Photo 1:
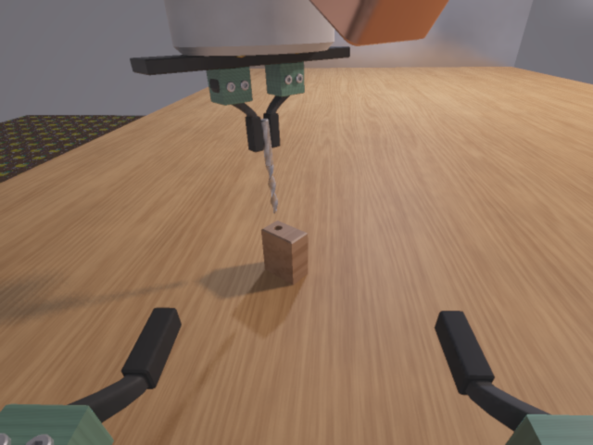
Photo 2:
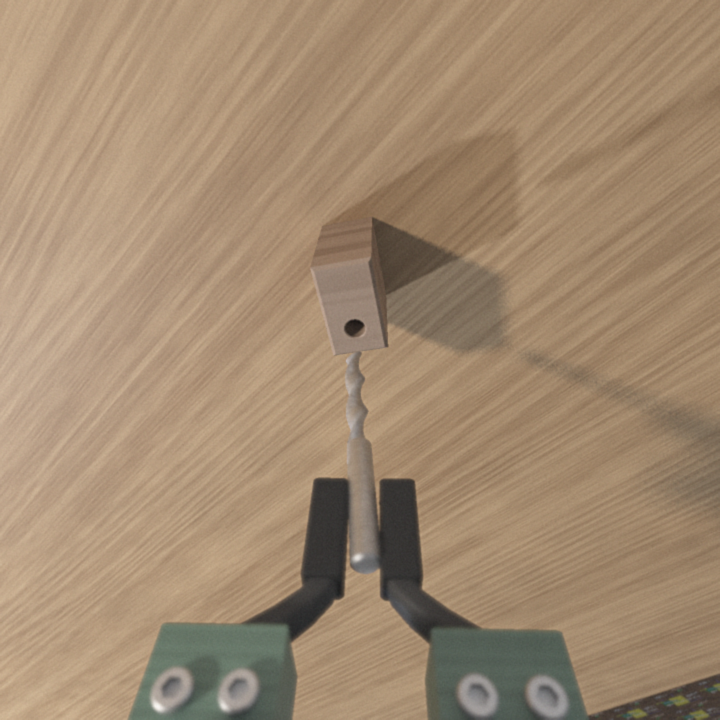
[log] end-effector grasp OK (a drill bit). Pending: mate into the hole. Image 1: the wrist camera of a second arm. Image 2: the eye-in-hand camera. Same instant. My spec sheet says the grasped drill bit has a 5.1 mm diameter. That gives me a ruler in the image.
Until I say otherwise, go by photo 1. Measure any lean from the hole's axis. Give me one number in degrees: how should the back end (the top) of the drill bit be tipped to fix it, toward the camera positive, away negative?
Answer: -3°
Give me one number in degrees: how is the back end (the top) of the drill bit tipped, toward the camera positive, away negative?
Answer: +3°
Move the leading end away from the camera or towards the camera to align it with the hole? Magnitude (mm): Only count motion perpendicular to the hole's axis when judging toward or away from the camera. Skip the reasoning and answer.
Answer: 1.5 mm towards
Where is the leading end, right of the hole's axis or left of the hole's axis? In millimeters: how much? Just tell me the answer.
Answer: 1.1 mm left
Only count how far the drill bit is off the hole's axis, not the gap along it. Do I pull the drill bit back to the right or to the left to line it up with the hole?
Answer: right
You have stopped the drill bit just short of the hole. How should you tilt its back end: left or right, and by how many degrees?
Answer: Right, 3°
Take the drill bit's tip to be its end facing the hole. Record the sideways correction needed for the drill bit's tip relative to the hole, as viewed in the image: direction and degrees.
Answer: Left, 3°
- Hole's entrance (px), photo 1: (277, 227)
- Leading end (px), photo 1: (275, 211)
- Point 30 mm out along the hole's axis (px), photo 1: (275, 188)
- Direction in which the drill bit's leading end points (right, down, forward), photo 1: [0.06, 0.82, 0.57]
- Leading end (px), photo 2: (353, 357)
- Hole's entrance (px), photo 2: (355, 328)
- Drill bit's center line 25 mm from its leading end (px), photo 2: (357, 416)
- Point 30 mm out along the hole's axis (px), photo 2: (350, 392)
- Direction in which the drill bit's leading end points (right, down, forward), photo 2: [-0.04, -0.54, 0.84]
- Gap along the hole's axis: 12.1 mm
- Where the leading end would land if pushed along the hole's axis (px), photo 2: (355, 334)
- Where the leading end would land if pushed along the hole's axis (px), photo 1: (276, 226)
